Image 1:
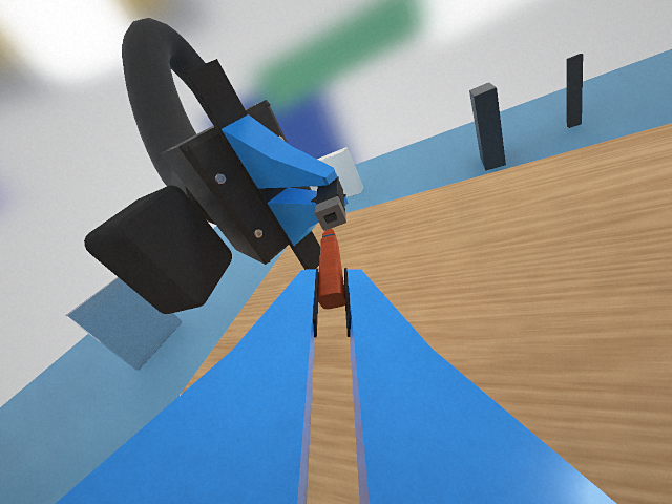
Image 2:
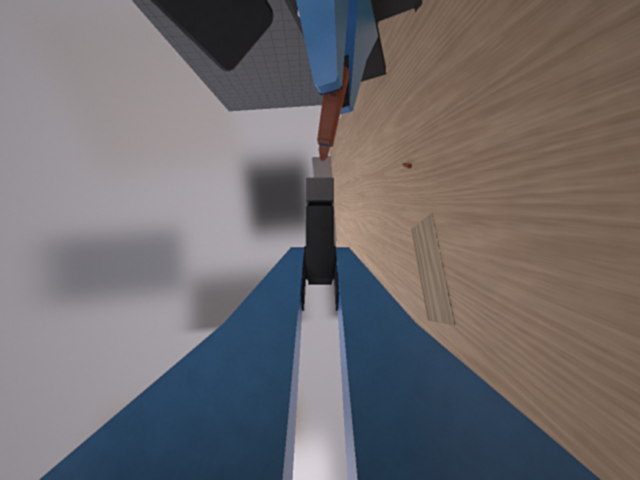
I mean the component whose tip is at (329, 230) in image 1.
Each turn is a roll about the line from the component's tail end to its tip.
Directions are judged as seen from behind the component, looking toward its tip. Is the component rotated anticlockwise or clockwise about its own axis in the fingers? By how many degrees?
18° anticlockwise
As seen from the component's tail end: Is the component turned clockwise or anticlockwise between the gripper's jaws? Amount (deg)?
18° anticlockwise
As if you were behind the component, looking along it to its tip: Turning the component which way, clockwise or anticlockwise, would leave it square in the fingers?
Clockwise
